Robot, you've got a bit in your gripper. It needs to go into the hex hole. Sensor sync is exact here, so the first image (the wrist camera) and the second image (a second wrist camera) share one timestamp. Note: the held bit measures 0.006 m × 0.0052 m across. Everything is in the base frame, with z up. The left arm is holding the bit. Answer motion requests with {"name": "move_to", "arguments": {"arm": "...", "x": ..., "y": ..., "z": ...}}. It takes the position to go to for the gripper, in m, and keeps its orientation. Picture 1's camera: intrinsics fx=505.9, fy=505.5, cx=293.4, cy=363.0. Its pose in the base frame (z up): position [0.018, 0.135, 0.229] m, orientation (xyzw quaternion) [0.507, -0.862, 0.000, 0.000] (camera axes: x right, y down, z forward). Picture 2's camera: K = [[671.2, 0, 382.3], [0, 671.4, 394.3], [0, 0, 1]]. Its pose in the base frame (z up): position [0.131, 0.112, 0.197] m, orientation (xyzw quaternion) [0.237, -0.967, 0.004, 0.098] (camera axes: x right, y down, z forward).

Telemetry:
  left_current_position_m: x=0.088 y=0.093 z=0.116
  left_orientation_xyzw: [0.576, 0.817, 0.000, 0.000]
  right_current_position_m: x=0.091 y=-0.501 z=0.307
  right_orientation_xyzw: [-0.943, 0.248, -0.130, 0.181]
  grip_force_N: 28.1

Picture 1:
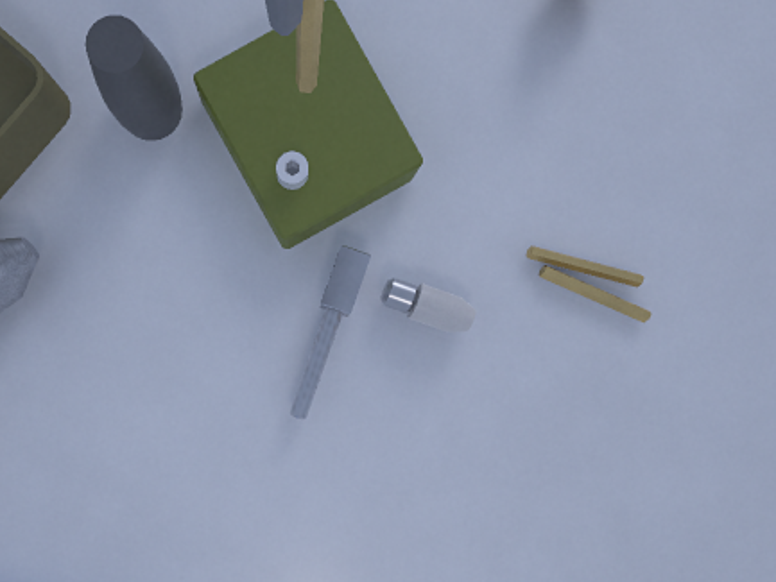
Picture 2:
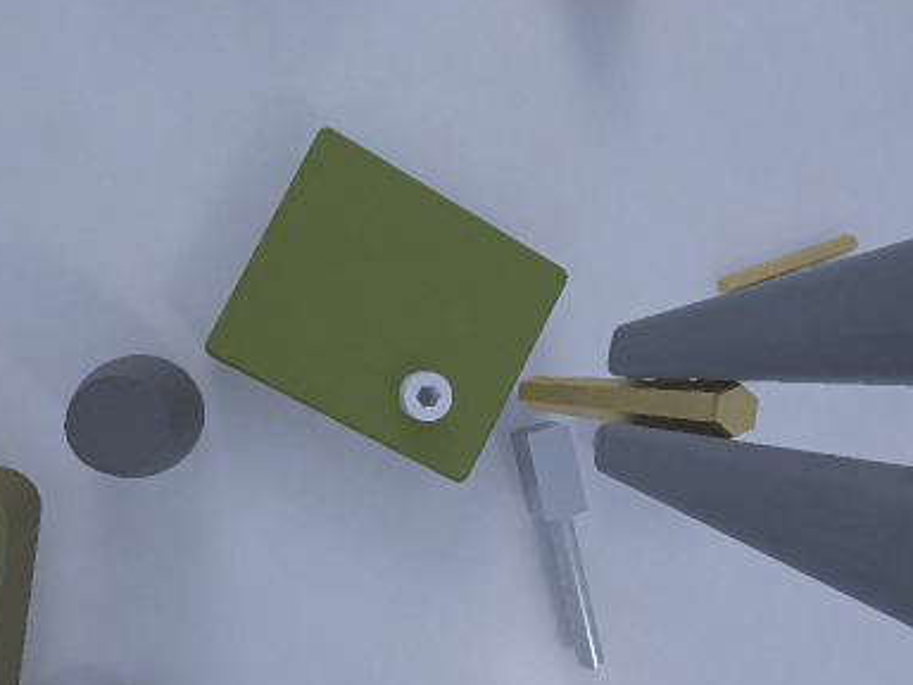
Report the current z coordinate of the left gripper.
0.116

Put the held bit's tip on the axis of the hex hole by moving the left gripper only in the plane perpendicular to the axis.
{"name": "move_to", "arguments": {"arm": "left", "x": 0.089, "y": 0.097, "z": 0.116}}

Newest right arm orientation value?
[-0.943, 0.248, -0.130, 0.181]

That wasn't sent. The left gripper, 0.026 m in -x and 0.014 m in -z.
{"name": "move_to", "arguments": {"arm": "left", "x": 0.062, "y": 0.093, "z": 0.102}}
